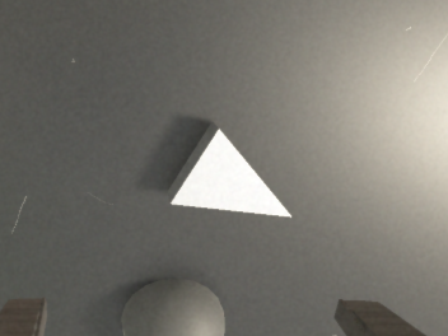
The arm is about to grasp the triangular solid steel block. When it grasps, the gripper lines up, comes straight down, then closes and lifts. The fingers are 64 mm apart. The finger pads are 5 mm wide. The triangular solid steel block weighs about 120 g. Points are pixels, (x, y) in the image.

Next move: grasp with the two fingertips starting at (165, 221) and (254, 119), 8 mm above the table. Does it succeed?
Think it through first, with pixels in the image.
Way in: clear.
The fingers overlap it by 5 mm from their tips.
Width at the pads: 36 mm
Once gripped, the pads press on it about 20° from head-on.
Weight: about 120 g
Center of mass: (224, 179), 9 mm horizontally from the middle of where it's gripped
The pads can hold that.
Answer: Yes.
